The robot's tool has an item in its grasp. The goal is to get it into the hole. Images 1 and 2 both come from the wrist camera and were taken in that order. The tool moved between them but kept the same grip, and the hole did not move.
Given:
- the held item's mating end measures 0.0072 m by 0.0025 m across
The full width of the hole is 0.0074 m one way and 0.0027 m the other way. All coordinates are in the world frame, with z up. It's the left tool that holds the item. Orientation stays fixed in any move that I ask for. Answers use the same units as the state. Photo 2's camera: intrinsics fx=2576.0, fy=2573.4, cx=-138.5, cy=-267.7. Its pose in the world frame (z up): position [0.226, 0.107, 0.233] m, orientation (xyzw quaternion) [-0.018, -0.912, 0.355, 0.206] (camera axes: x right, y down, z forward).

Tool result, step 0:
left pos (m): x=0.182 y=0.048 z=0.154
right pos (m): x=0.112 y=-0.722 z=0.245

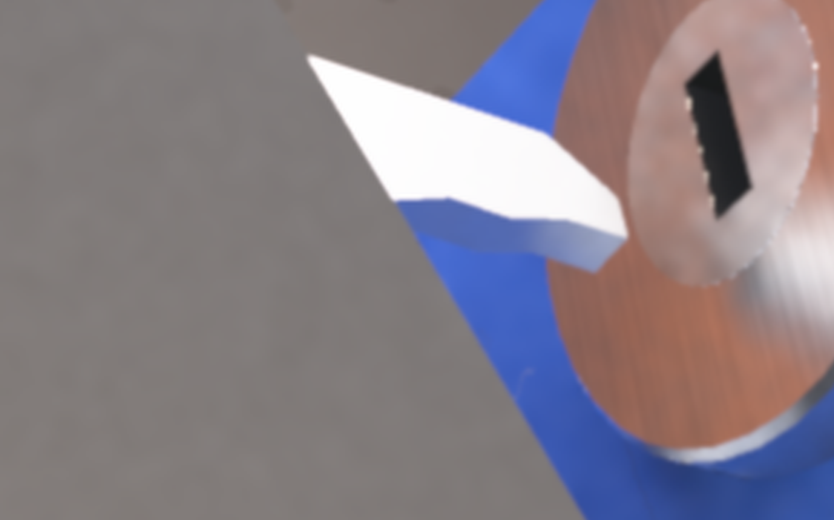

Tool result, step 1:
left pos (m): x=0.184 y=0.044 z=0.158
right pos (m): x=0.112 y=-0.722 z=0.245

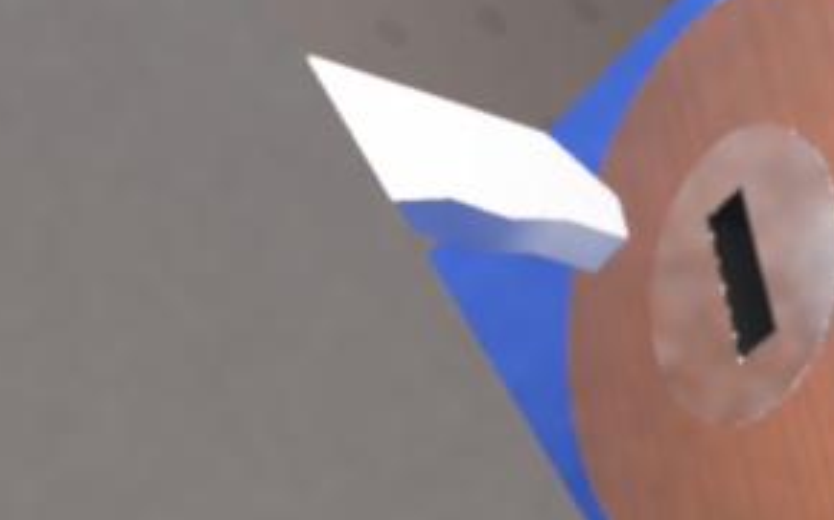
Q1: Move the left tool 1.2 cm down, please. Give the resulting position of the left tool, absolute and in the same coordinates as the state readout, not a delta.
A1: x=0.184 y=0.044 z=0.146
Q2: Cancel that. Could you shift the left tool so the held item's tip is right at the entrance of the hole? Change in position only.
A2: x=-0.007 y=0.002 z=0.000
